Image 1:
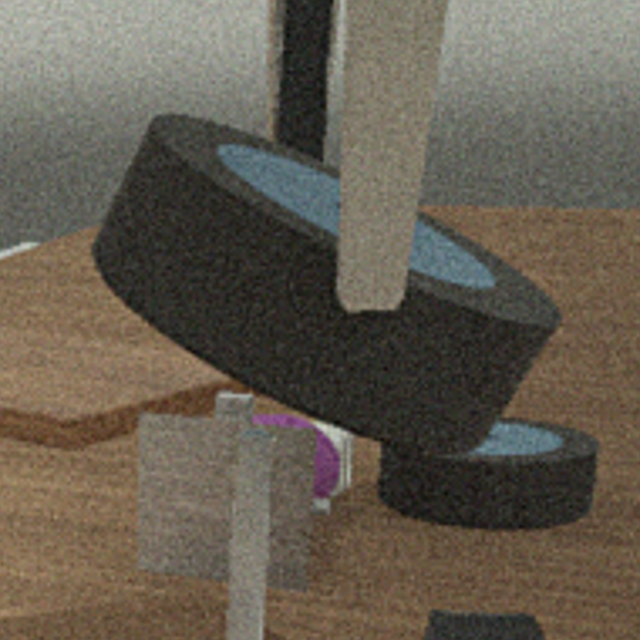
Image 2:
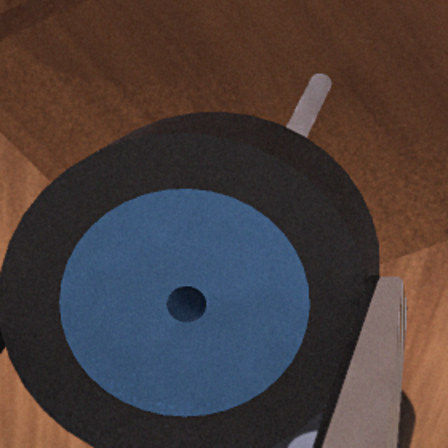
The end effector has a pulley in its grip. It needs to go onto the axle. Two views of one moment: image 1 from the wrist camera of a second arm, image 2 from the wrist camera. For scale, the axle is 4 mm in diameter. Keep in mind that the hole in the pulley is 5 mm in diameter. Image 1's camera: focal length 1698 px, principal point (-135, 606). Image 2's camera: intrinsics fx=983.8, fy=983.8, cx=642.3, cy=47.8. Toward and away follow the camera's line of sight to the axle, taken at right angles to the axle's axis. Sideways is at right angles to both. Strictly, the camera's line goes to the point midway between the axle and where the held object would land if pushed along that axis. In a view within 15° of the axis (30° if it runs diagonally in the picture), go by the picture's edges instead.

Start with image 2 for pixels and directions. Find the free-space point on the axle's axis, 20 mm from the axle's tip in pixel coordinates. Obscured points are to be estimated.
(197, 331)
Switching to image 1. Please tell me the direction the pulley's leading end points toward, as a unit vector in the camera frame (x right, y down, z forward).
[-0.37, 0.81, 0.46]
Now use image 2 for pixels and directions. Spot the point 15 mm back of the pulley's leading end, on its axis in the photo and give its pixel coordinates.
(186, 304)
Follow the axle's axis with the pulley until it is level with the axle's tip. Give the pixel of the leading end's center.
(242, 219)
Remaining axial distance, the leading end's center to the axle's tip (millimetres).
9.7 mm
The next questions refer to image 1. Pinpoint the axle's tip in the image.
(255, 432)
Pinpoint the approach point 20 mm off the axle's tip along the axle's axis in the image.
(264, 245)
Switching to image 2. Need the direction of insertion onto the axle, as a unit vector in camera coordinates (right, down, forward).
[0.00, -0.53, 0.85]
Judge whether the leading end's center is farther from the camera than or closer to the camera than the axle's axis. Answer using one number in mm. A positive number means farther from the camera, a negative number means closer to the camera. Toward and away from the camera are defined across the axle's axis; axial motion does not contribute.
-2.1
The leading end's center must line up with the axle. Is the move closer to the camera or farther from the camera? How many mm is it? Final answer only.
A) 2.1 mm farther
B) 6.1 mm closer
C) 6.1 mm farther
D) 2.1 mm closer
A
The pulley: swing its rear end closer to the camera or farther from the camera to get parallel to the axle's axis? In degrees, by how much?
farther, 25.0°
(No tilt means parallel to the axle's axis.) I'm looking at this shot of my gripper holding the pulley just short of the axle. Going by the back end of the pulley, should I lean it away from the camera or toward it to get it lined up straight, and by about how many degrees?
Away from the camera, 25.0°
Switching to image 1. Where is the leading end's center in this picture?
(283, 343)
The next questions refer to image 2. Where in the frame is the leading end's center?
(219, 264)
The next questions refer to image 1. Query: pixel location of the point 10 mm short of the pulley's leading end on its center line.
(330, 258)
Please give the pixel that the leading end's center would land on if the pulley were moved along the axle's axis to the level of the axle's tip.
(279, 432)
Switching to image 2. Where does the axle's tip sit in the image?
(247, 231)
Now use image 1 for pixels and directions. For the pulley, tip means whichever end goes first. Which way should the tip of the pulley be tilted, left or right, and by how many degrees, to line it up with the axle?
Right, 25.1 degrees
